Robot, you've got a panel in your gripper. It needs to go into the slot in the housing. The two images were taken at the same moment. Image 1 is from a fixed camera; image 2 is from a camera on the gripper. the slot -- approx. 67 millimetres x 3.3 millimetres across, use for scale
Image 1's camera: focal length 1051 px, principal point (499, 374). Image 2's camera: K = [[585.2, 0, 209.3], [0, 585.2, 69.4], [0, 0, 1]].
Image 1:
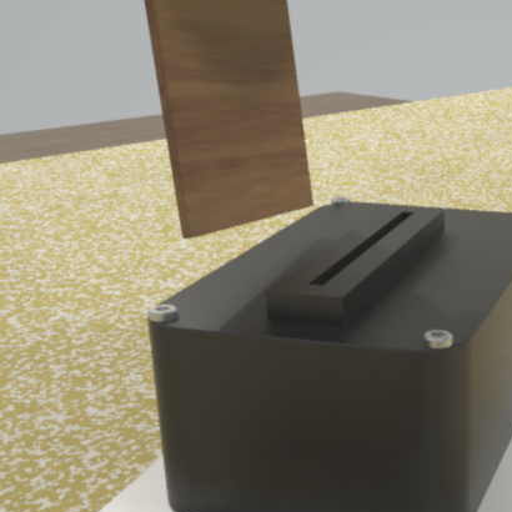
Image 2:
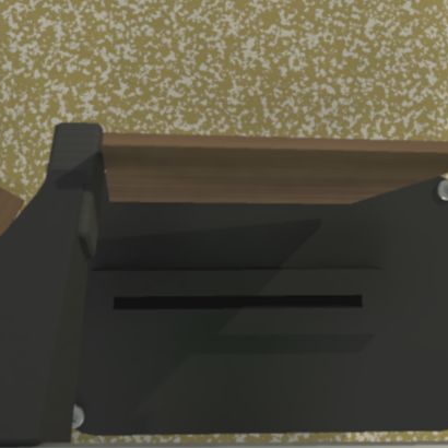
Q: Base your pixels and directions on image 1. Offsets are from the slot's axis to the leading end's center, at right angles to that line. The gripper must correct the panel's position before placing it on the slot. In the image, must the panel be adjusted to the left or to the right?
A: To the right
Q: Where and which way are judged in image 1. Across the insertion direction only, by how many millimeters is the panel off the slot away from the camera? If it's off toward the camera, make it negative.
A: +8.9 mm
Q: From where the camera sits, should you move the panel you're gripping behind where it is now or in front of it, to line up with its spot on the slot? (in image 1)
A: In front
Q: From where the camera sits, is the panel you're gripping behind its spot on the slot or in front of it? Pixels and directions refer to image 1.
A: Behind
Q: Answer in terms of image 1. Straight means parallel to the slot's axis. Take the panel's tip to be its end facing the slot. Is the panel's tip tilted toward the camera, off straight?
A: Yes.
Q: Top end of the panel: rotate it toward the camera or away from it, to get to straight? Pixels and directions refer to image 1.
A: Toward
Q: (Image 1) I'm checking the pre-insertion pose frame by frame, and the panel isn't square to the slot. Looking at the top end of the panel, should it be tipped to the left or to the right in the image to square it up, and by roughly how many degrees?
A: To the right, about 5°
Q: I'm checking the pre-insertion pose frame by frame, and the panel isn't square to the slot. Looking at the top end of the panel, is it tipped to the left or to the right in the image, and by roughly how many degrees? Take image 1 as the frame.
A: To the left, about 5°
